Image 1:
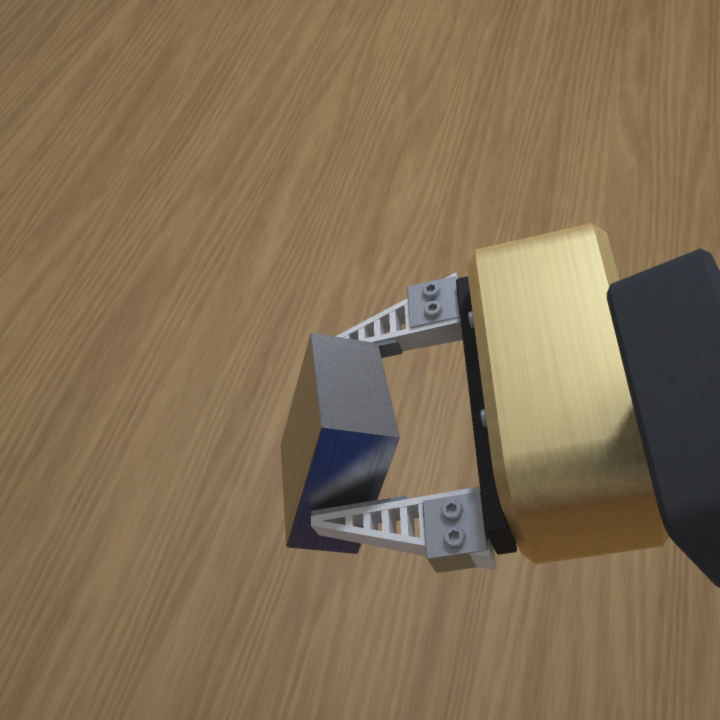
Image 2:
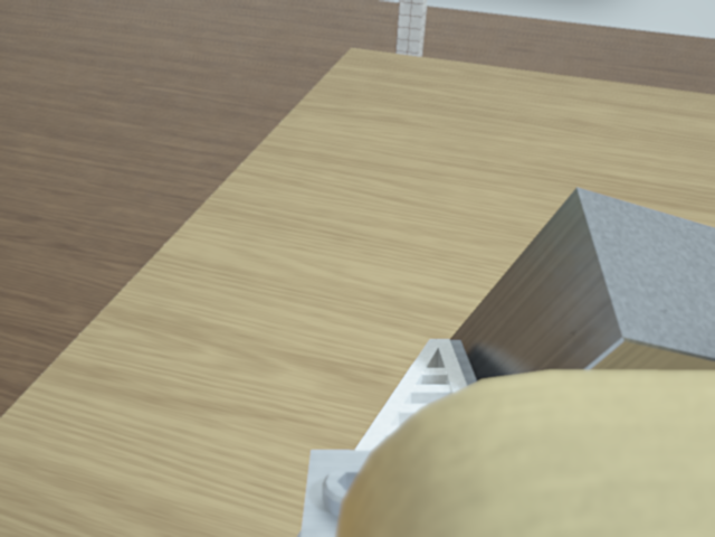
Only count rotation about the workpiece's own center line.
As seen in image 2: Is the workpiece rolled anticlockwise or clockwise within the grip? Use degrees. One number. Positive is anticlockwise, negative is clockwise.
-20
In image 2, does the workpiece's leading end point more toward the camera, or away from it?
away
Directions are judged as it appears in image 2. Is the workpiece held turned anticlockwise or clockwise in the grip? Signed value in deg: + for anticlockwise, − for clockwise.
-20
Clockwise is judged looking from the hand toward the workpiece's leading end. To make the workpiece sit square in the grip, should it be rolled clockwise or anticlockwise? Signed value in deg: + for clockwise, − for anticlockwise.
-20
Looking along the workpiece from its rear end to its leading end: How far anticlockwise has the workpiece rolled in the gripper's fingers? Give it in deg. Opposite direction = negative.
-20
